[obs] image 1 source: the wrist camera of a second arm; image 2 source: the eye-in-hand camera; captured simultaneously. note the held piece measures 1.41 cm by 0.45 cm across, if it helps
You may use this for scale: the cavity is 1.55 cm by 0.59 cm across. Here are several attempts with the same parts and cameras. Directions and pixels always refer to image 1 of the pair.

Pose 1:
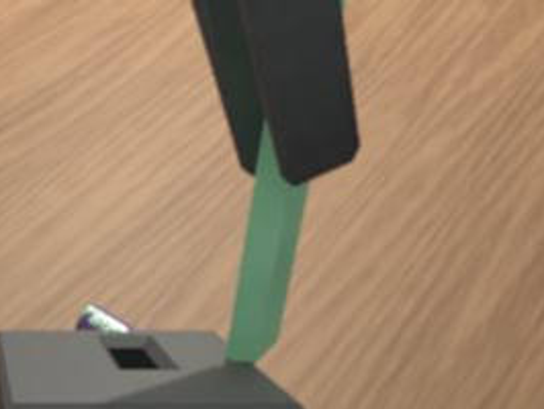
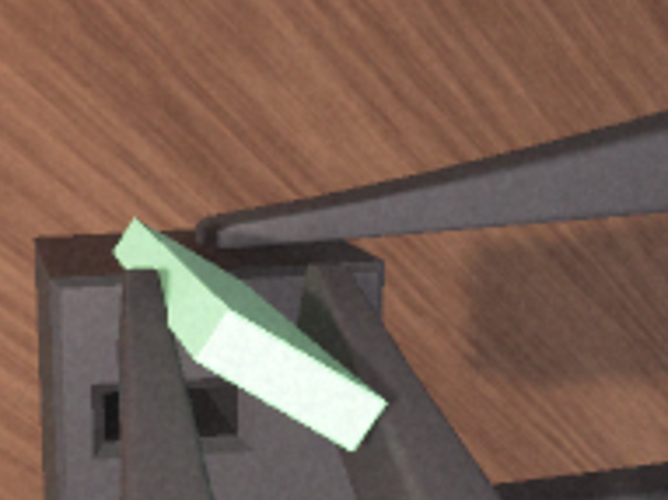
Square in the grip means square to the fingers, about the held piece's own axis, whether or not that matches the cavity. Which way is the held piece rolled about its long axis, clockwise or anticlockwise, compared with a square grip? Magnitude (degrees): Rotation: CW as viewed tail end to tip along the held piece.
clockwise, 31.4°

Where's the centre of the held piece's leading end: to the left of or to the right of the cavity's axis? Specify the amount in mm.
right, 17.0 mm
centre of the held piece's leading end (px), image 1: [252, 351]

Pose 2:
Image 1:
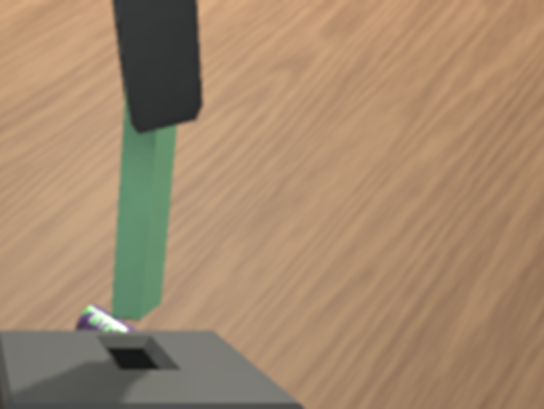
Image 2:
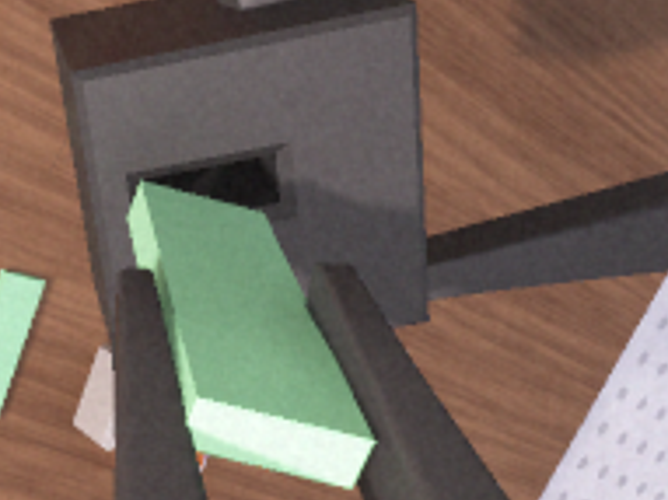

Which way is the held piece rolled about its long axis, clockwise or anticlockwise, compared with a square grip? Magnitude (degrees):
clockwise, 15.3°

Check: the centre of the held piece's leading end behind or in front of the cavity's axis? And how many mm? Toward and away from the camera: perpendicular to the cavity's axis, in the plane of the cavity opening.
behind, 2.9 mm

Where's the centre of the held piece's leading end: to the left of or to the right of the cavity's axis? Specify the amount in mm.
left, 0.4 mm
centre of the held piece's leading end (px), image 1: [136, 311]

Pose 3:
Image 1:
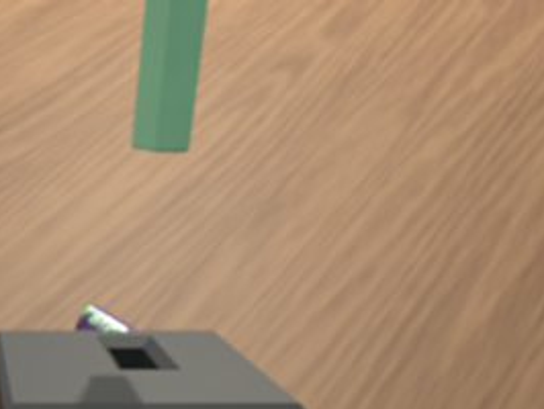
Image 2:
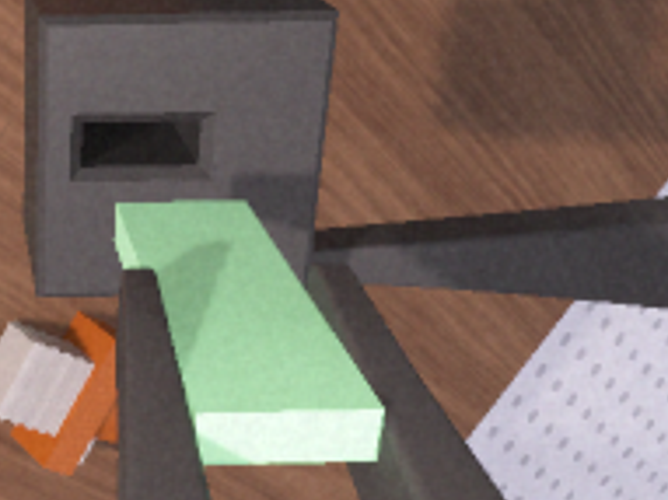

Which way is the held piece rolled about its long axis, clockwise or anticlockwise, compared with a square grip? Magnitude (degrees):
0.0°

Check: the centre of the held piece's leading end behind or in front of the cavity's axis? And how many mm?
0.0 mm

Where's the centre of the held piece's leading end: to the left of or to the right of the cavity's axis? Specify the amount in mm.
0.0 mm
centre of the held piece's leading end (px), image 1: [158, 150]
